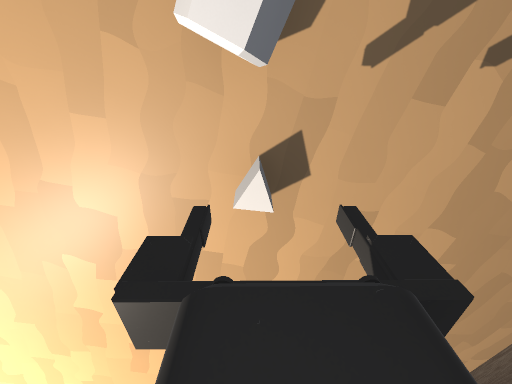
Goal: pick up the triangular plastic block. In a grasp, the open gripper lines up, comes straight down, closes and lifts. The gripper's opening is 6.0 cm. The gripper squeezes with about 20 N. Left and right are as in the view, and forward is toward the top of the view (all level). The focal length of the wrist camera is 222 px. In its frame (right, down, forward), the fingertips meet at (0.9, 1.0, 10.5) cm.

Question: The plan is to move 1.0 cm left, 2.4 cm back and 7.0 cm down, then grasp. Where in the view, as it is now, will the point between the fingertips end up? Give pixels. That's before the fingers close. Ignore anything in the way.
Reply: (253, 187)

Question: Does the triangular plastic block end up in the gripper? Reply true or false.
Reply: true

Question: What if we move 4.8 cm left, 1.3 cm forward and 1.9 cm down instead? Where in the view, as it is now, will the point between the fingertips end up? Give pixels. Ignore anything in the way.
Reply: (179, 172)

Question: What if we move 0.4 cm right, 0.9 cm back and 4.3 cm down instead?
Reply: (273, 186)
